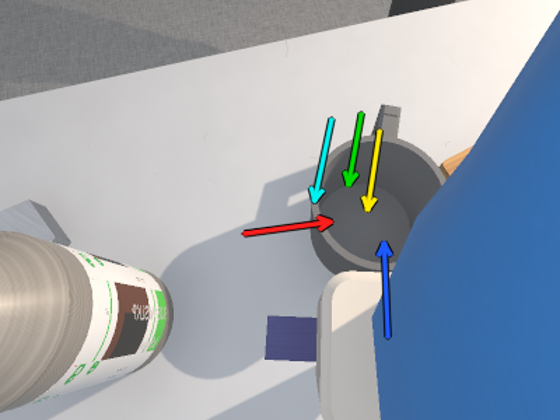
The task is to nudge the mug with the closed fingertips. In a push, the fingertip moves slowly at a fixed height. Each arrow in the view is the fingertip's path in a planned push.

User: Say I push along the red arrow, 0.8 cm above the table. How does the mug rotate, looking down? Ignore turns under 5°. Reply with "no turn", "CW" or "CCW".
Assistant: no turn
